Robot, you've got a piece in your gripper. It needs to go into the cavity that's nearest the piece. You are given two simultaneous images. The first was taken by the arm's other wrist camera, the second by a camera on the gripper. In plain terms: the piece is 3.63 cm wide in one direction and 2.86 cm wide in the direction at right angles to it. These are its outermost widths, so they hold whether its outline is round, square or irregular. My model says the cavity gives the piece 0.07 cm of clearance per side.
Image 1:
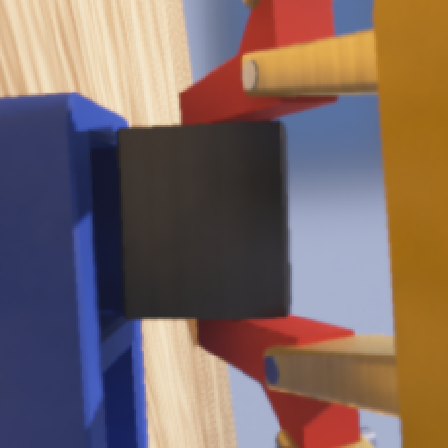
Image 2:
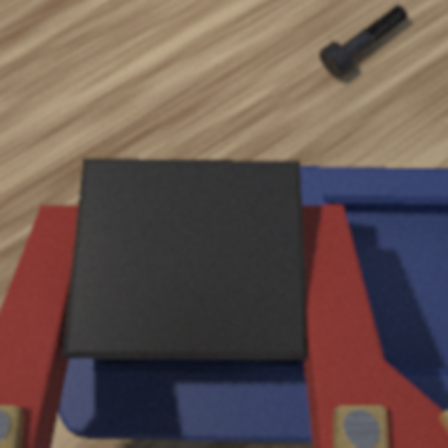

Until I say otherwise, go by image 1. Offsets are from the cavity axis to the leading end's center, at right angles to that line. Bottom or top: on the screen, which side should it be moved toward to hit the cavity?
bottom

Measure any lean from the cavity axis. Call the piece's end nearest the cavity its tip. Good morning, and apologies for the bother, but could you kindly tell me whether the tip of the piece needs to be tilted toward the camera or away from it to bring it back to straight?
Toward

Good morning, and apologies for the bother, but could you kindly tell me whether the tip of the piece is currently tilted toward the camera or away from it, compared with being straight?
Away
